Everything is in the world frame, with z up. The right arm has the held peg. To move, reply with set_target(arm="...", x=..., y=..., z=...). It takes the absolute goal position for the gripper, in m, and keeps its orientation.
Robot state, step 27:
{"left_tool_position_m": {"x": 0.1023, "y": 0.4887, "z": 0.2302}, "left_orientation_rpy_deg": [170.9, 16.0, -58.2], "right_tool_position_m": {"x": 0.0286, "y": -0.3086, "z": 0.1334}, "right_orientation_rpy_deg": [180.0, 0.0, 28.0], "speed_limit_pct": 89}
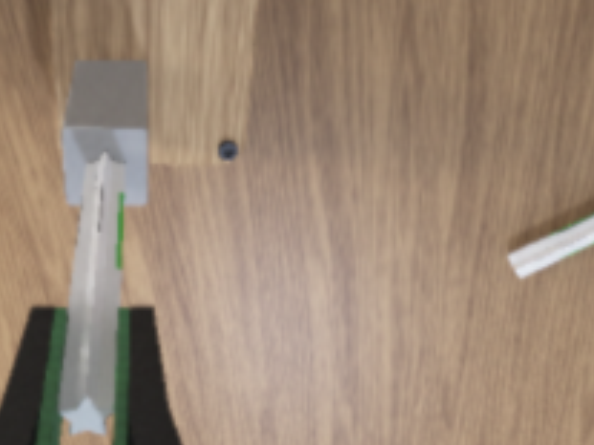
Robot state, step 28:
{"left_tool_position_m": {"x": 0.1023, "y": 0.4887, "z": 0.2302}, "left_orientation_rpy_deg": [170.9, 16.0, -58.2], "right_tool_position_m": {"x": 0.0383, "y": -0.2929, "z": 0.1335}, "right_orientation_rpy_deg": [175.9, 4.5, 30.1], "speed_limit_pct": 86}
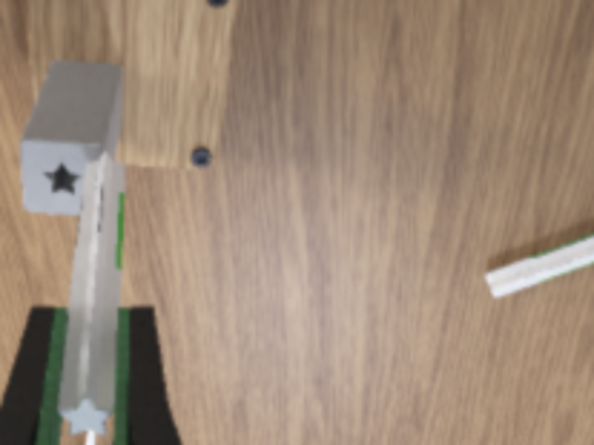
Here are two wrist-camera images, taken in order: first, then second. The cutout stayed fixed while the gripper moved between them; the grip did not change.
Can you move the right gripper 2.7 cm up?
set_target(arm="right", x=0.0383, y=-0.2929, z=0.1605)
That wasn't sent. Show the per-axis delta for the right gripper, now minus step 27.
{"x": 0.0097, "y": 0.0157, "z": 0.0001}
